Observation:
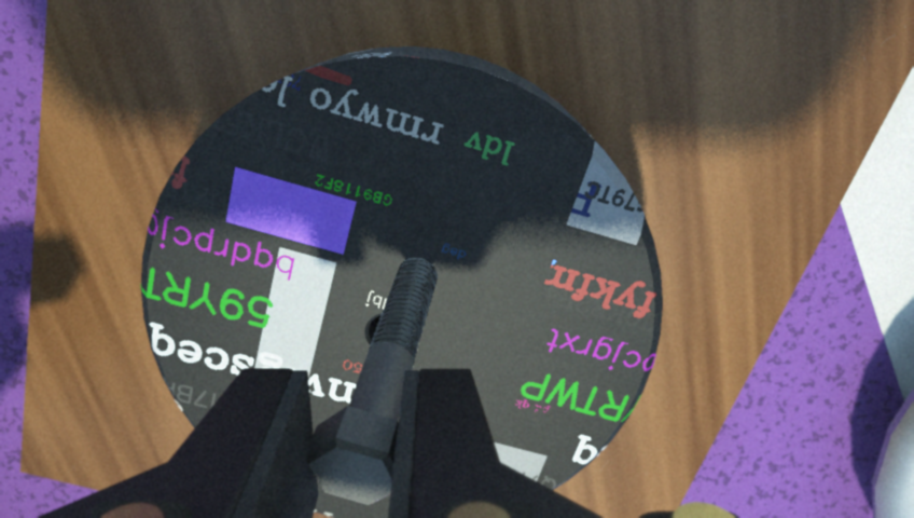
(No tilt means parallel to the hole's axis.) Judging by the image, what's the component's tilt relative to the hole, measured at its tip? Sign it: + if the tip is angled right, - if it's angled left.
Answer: 3.7°

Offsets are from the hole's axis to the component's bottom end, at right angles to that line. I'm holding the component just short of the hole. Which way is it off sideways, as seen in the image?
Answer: Right.

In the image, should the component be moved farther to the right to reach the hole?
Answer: No

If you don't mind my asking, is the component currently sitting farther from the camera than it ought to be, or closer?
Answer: closer

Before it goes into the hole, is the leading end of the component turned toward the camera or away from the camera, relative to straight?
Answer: toward
